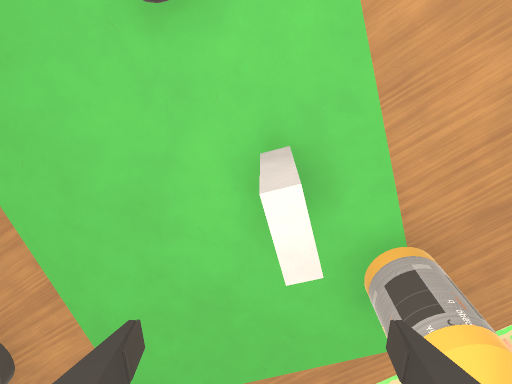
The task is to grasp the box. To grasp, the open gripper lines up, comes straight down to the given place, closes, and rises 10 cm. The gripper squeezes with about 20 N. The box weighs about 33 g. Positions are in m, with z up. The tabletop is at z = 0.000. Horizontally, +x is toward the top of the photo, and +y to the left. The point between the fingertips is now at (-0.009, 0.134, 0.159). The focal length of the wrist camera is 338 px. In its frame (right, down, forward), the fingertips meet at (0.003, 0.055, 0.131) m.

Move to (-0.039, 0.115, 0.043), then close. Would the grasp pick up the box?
Yes

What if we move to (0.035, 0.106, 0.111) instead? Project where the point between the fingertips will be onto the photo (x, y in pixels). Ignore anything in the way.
(325, 185)

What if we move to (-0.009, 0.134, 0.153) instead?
(264, 322)

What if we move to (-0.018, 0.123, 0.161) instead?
(293, 356)

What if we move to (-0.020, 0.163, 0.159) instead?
(192, 354)
